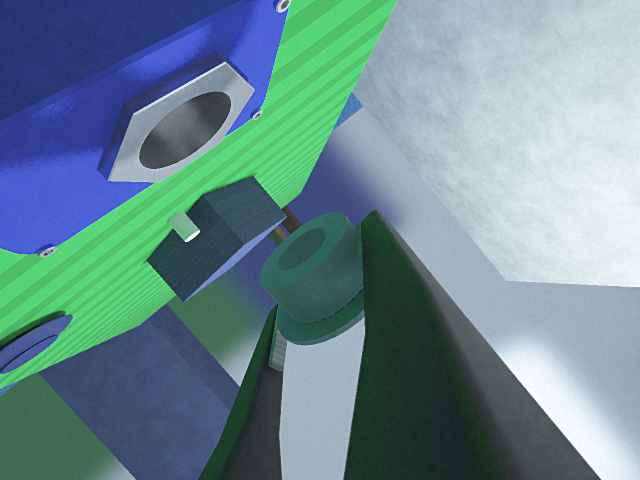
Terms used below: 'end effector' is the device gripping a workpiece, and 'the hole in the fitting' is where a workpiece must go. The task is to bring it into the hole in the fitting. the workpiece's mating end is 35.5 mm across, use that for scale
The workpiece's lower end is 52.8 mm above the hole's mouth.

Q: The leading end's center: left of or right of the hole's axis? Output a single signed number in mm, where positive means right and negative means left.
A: 3.8
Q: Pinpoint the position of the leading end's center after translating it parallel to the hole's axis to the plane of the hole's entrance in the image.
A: (194, 122)
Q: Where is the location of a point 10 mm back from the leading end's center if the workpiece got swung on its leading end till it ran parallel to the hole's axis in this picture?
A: (321, 271)
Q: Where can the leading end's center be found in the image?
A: (301, 248)
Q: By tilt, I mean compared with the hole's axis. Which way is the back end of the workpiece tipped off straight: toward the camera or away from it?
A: The back end is tipped away from the camera.
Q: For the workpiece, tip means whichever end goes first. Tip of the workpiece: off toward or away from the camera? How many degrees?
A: Toward, 20°
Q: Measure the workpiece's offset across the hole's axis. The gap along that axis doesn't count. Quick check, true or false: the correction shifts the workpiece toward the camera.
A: False
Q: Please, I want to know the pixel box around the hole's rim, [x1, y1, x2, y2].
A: [139, 91, 231, 168]
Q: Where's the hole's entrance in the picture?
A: (187, 132)
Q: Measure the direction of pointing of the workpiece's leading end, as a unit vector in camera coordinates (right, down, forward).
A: [-0.58, -0.72, -0.39]
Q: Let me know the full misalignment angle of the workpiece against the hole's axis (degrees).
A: 20
